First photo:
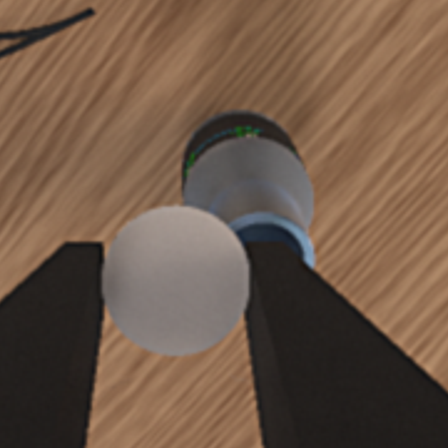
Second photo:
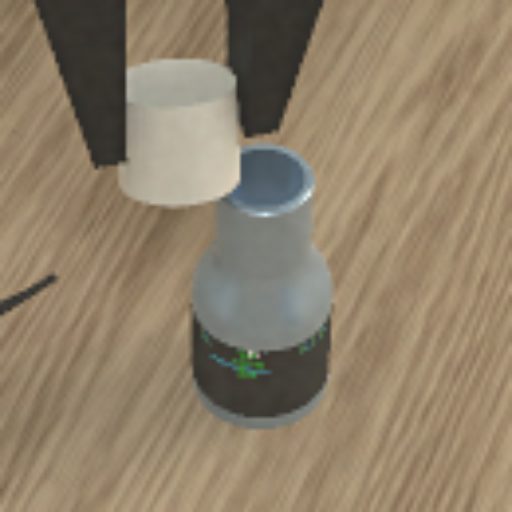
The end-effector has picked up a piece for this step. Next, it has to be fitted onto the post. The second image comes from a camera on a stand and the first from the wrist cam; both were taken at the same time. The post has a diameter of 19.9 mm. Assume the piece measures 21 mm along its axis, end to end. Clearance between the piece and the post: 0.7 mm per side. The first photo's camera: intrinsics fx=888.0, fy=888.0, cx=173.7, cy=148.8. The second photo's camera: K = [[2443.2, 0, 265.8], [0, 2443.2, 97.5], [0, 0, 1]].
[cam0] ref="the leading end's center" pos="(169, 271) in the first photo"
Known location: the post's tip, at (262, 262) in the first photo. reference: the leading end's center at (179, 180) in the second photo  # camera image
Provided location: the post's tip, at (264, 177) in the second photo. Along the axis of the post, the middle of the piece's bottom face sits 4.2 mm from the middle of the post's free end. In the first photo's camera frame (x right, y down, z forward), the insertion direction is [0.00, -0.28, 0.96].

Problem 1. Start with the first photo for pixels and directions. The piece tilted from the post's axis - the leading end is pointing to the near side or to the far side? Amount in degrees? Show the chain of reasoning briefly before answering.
If it were straight, the piece would be seen about 24° from end-on
It's seen about 5° from end-on
Its back end leans 24 - 5 = 19° to the near side, so its leading end points to the far side
Final answer: 19° to the far side
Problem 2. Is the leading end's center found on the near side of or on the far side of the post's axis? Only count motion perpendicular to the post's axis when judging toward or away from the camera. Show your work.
The first photo: leading end at (169, 271), post at (262, 262)
The second photo: leading end at (179, 180), post at (264, 177)
Let g be the gap along the axis, d the offset away from the first photo's camera, and s the offset to the right in the first photo
s ≈ -17.3 mm
In the first photo it looks -2.1 mm out along the axis: 0.41 g + 0.91 d + 0.11 s = -2.1
In the second photo it looks -0.8 mm out along the axis: 0.7 g - 0.65 d + 0.3 s = -0.8
Solving: g = 4.3 mm, d = -2.1 mm
Final answer: Near side
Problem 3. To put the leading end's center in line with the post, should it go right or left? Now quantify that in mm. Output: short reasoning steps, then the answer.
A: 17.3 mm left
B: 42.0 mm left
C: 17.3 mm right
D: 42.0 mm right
Leading end at (169, 271), post at (262, 262)
Gap along the axis ≈ 4.2 mm
Pushed straight on, it lands at (169, 262)
Its miss has a component of 91.8 px left
Scale that way ≈ 5.31 px/mm
Offset = 91.8 / 5.31 = 17.3 mm
Final answer: C
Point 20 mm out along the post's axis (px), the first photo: (273, 311)
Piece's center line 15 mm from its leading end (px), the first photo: (174, 277)
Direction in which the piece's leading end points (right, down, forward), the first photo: [-0.06, 0.07, 1.00]
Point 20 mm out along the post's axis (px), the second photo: (265, 105)
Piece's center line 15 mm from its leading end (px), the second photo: (176, 110)
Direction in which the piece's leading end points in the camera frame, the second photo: [0.03, 0.92, 0.40]
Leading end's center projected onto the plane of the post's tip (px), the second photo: (179, 195)
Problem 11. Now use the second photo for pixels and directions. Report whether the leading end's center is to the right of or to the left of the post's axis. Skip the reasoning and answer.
Left
